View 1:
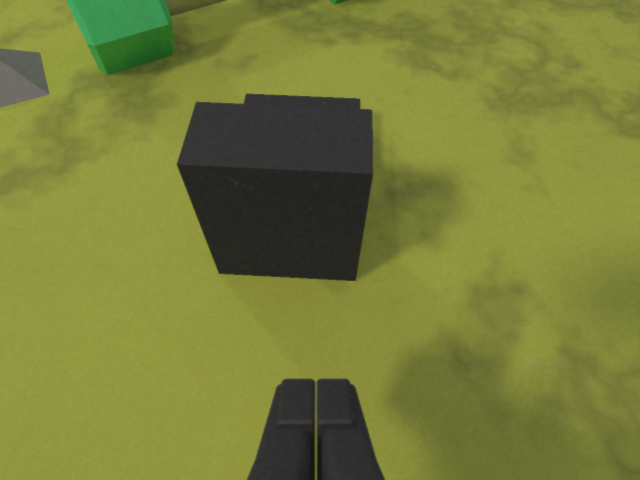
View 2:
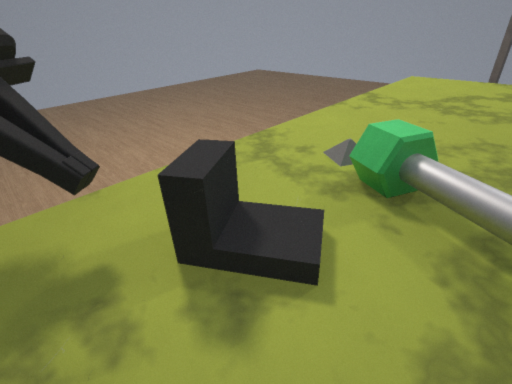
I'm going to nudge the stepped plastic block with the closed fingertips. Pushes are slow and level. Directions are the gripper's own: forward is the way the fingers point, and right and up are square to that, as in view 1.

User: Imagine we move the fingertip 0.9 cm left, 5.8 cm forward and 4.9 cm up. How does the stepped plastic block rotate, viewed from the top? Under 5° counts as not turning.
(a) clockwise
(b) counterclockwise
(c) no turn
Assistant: c

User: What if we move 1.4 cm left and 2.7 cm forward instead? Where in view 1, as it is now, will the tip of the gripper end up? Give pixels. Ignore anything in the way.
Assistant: (265, 353)

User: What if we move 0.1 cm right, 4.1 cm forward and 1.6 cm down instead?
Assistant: (319, 373)
